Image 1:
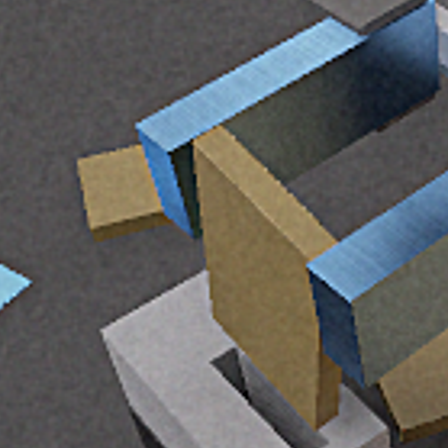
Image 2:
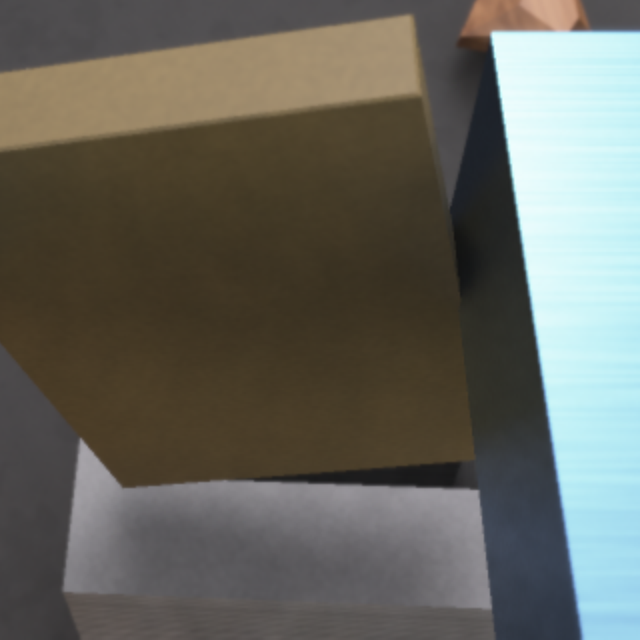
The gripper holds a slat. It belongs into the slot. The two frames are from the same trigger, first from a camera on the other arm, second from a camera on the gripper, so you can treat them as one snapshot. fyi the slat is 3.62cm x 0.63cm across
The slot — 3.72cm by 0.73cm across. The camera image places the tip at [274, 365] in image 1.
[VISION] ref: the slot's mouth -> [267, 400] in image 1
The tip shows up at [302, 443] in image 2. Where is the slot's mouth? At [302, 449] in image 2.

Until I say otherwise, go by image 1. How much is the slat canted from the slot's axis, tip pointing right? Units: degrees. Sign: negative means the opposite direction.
-5

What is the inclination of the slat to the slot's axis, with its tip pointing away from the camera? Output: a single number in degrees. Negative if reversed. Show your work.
If it were straight, the slat would be seen about 41° from end-on
It's seen about 30° from end-on
Its upper end leans 41 - 30 = 11° towards the camera, so its tip points away from the camera
Answer: 11

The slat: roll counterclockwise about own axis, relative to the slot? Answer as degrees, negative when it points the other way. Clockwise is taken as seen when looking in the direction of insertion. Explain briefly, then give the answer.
Across its tip, its midline runs from [262, 373] to [285, 357]
Matched to the slot, that would run from [262, 373] to [285, 358]
So it's rolled about 2° counterclockwise
Answer: 2

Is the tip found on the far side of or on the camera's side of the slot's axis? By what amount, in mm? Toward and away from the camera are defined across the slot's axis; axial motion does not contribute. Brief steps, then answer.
Image 1: tip at [274, 365], slot at [267, 400]
Image 2: tip at [302, 443], slot at [302, 449]
Let g be the gap along the axis, d the offset away from image 1's camera, and s the offset to the right in image 1
s ≈ 3.1 mm
In image 1 it looks 7.1 mm out along the axis: 0.63 g + 0.78 d - 0.01 s = 7.1
In image 2 it looks -0.1 mm across the axis (right is positive): 0.94 d - 0.33 s = -0.1
Solving: g = 10.1 mm, d = 1.0 mm
Answer: 1.0 mm to the far side
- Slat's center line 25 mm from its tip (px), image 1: [272, 303]
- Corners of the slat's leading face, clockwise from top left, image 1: [212, 318], [235, 303], [338, 415], [315, 432]
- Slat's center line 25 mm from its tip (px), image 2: [247, 331]
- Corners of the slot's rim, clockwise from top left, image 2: [130, 410], [476, 423], [481, 489], [124, 476]
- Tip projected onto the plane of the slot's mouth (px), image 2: [298, 479]
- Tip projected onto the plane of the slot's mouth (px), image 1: [280, 394]

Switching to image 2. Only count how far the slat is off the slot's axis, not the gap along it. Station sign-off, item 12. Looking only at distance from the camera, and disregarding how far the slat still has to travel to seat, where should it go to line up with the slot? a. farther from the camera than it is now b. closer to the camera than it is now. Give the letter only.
a
